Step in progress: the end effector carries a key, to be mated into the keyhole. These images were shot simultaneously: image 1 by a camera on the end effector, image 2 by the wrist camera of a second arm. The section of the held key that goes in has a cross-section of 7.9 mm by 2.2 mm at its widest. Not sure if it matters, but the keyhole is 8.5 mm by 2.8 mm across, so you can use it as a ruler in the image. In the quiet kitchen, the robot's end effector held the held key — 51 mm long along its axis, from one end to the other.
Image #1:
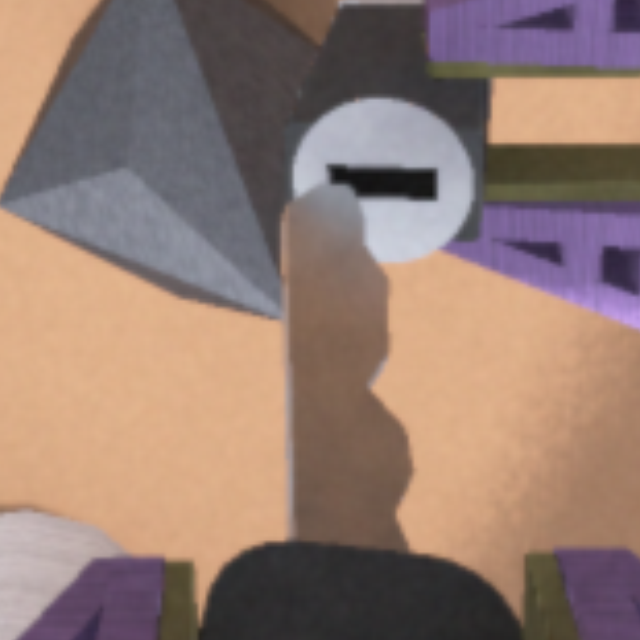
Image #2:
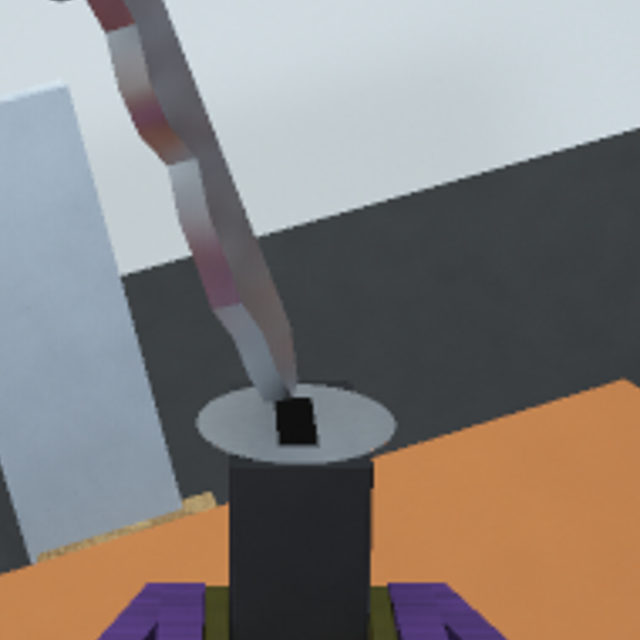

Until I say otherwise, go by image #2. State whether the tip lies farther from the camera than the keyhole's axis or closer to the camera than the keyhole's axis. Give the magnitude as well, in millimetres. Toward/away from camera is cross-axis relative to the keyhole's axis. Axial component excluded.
3.7 mm farther

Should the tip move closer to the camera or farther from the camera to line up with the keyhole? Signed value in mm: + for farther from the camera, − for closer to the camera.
-3.7

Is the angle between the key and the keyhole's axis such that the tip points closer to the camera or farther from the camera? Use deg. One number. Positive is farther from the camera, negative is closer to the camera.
10

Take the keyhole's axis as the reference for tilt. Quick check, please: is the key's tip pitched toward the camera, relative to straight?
No

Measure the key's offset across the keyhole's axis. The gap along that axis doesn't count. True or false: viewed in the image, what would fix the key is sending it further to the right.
True

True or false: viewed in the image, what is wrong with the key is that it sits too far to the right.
False

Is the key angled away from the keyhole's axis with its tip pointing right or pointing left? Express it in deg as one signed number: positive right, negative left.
19

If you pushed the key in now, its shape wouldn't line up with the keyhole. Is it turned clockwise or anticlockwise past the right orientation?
It's turned clockwise past it.

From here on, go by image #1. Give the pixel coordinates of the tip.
(332, 194)

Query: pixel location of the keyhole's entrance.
(382, 182)

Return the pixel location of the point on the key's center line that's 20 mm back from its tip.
(345, 397)

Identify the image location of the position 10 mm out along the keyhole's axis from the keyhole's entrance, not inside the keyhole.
(368, 237)

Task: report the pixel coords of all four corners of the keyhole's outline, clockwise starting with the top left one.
(327, 164), (437, 168), (437, 201), (327, 196)

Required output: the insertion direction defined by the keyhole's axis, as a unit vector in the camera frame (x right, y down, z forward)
[0.20, -0.34, 0.92]

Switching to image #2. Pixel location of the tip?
(281, 391)

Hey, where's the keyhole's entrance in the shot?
(295, 421)

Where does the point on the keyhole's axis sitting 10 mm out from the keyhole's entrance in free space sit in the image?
(296, 285)

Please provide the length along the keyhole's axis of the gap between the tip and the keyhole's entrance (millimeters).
0.7

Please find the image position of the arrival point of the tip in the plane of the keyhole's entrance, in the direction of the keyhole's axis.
(281, 400)

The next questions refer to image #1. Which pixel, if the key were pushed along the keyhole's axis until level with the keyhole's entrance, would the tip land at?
(334, 190)
